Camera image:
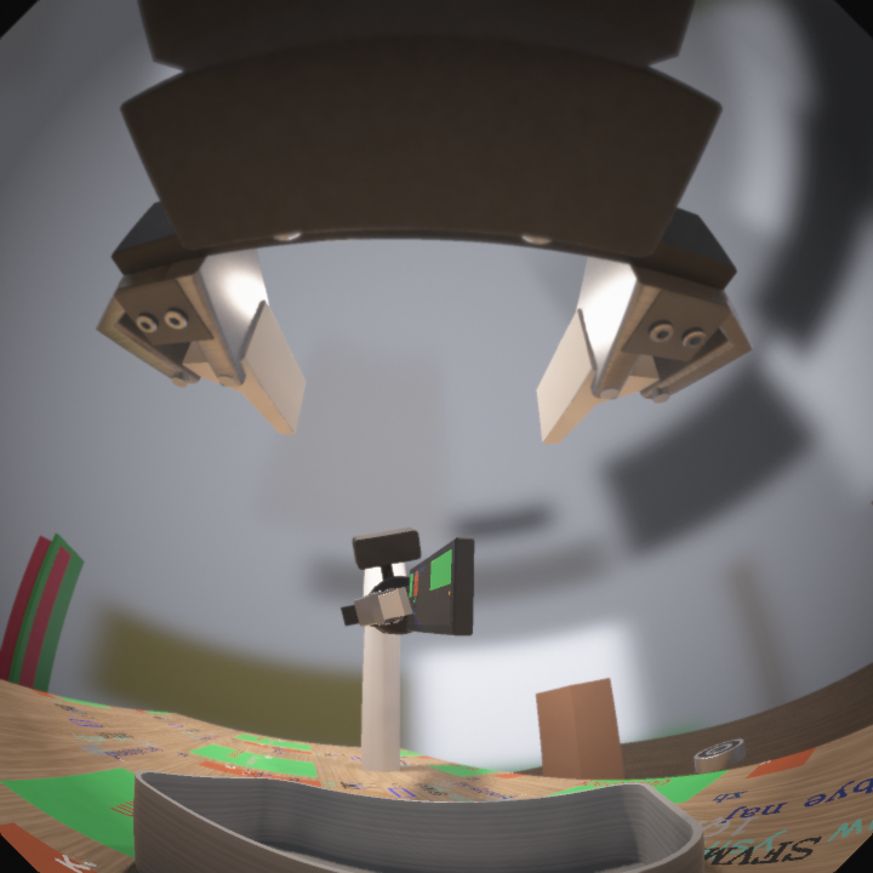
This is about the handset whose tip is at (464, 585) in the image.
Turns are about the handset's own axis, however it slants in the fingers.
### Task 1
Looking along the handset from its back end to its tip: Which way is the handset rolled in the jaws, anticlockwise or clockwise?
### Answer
Anticlockwise

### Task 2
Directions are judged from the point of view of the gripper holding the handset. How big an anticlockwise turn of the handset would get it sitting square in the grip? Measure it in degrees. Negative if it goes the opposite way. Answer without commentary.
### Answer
-19

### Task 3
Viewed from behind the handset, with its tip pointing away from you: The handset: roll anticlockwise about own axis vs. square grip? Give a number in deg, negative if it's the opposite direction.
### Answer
19

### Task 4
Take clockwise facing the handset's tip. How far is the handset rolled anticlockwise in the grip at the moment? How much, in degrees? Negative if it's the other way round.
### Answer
-19
